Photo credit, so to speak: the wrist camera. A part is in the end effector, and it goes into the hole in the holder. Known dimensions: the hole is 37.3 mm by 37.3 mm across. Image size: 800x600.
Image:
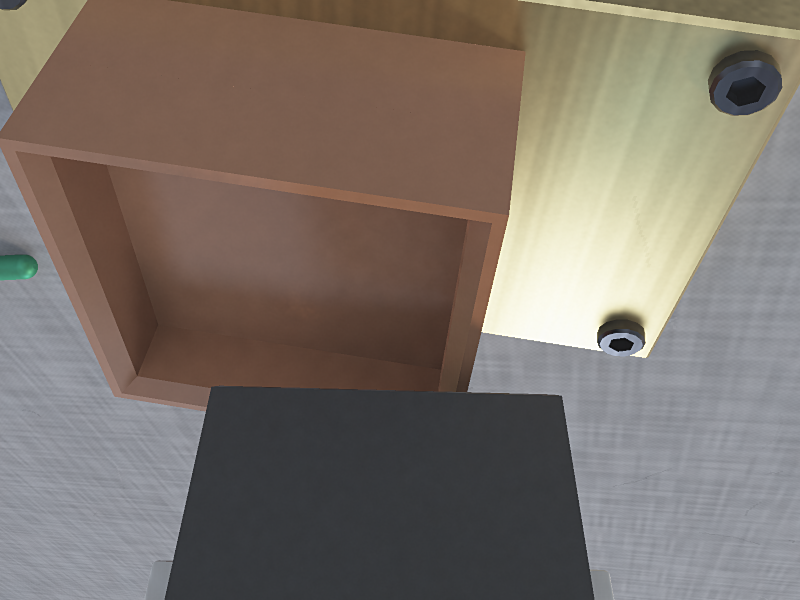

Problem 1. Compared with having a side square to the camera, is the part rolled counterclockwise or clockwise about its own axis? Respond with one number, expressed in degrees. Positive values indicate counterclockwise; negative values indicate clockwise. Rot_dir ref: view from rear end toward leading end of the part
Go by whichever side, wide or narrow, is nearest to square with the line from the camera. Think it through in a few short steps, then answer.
Across its leading end, its midline runs from (239, 476) to (529, 483)
Square to the camera, that would run from (239, 476) to (529, 483)
So it's rolled about 0°
So: 0

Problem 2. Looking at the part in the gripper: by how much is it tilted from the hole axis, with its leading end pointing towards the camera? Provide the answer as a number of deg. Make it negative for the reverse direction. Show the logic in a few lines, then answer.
If it were straight, the part would be seen about 66° from end-on
It's seen about 58° from end-on
Its rear end leans 66 - 58 = 8° closer to the camera, so its leading end points farther from the camera
So: -8

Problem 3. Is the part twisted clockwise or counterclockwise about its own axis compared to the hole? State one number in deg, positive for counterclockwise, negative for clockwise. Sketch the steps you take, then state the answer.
Across its leading end, its midline runs from (239, 476) to (529, 483)
Matched to the hole, that would run from (238, 474) to (528, 486)
So it's rolled about 2° counterclockwise
So: 2

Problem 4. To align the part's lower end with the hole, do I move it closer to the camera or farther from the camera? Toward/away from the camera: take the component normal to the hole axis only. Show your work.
Leading end at (384, 480), hole at (269, 325)
Gap along the axis ≈ 7.4 mm
Pushed straight in, it lands at (395, 423)
Its miss has a component of 67.6 px farther from the camera
Scale that way ≈ 4.54 px/mm
Offset = 67.6 / 4.54 = 14.9 mm
So: Closer

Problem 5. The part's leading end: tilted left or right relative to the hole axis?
Left

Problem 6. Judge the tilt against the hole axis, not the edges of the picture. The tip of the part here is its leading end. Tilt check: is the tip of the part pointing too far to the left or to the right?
left
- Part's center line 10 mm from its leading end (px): (382, 562)
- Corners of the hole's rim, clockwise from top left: (41, 168), (468, 234), (431, 436), (132, 388)
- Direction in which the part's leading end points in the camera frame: [0.01, -0.72, 0.70]
